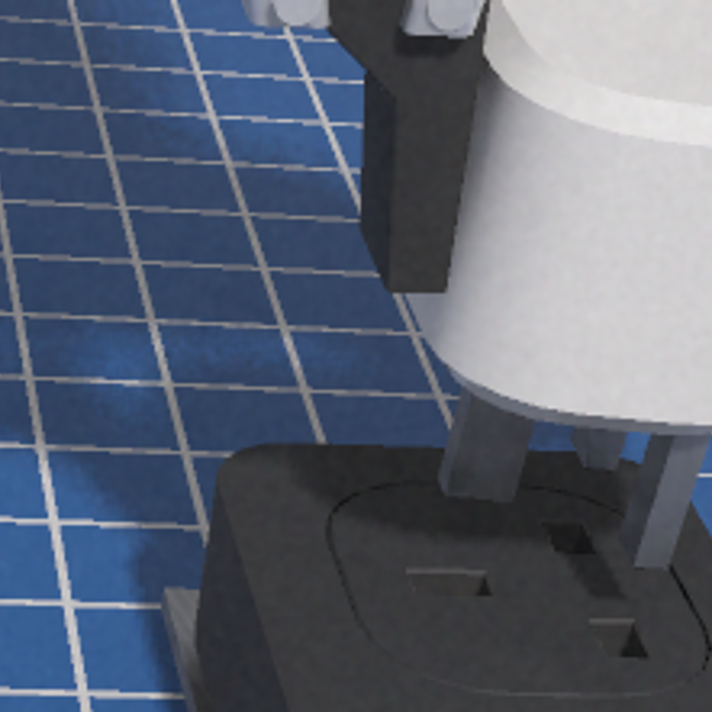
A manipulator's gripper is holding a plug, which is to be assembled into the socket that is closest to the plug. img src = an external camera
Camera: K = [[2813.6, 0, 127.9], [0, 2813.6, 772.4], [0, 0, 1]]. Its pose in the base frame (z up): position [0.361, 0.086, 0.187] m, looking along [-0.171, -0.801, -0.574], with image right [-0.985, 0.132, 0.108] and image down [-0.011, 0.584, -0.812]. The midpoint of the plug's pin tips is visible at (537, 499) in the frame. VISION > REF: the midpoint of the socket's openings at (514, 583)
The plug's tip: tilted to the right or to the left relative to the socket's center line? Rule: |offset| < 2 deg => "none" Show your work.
Tip at (537, 499)
50 mm back along its center line: (657, 82)
If it were straight, that would be at (629, 79)
The difference has a component of 28.0 px to the right
At about 9.75 px/mm, that's 28.0 / 9.75 = 2.9 mm
Its back end leans asin(2.9 / 50) = 3° that way, so its tip points to the left
Answer: Left
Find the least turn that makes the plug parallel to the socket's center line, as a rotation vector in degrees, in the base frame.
[0, 3, 0]
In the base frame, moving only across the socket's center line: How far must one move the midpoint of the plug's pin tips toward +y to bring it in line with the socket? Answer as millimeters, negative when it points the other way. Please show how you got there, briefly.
Move to the right ≈ -0.4 mm, along [-0.94, 0.35, 0.00]
Move further from the camera ≈ -5.3 mm, along [-0.35, -0.94, 0.00]
y: -0.4 × 0.35 + -5.3 × -0.94 = 4.8 mm
Answer: 4.8
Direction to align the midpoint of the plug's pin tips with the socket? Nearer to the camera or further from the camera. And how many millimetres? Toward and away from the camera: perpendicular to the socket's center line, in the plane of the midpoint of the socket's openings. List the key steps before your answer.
Tip at (537, 499), socket at (514, 583)
Gap along the axis ≈ 8.3 mm
Pushed straight in, it lands at (523, 562)
Its miss has a component of 22.8 px further from the camera
Scale that way ≈ 4.34 px/mm
Offset = 22.8 / 4.34 = 5.3 mm
Answer: Nearer, 5.3 mm
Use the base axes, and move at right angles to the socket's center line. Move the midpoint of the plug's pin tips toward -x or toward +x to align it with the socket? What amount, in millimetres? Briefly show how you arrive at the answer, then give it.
Move to the right ≈ -0.4 mm, along [-0.94, 0.35, 0.00]
Move further from the camera ≈ -5.3 mm, along [-0.35, -0.94, 0.00]
x: -0.4 × -0.94 + -5.3 × -0.35 = 2.2 mm
Answer: +x, 2.2 mm
